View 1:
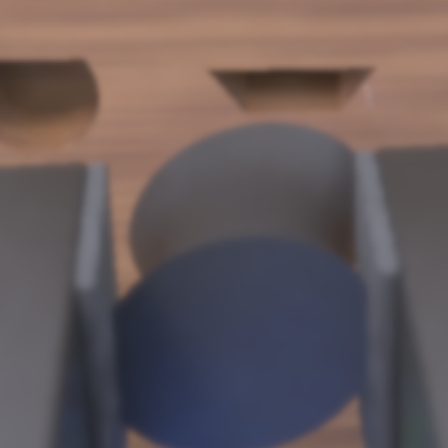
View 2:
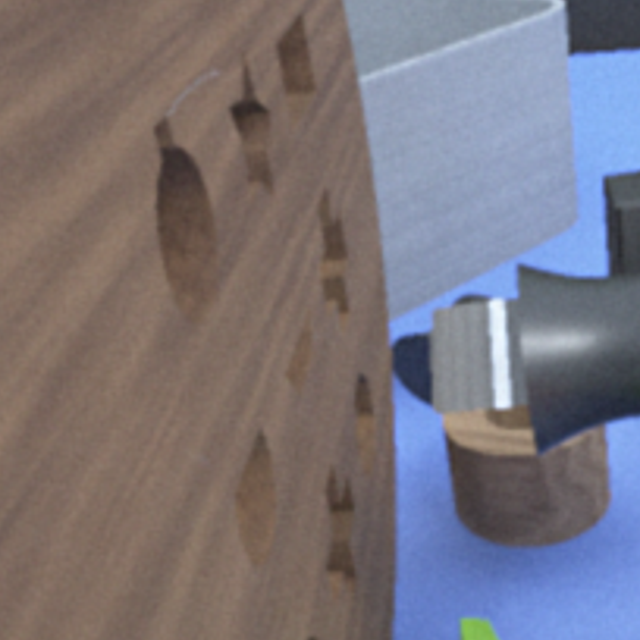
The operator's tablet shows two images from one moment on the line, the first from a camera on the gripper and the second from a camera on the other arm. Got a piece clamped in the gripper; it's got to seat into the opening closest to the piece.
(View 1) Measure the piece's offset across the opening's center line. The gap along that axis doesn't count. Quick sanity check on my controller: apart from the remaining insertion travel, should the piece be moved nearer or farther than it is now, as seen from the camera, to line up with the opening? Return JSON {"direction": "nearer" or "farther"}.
{"direction": "nearer"}

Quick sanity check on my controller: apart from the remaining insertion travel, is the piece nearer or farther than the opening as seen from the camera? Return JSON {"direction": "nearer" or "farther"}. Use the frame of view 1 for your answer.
{"direction": "farther"}

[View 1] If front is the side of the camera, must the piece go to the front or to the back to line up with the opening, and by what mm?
To the front, 1.6 mm.

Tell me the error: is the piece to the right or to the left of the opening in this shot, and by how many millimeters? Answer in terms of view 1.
To the left, 2.5 millimeters

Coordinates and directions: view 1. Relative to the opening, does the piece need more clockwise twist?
Yes.

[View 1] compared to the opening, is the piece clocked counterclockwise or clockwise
counterclockwise

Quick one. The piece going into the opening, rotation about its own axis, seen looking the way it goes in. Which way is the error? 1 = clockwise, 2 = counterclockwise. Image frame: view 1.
2

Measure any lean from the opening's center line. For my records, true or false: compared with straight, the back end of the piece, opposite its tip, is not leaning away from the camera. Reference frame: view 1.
True

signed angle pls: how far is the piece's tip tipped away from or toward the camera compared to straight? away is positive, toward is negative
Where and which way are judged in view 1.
+2°
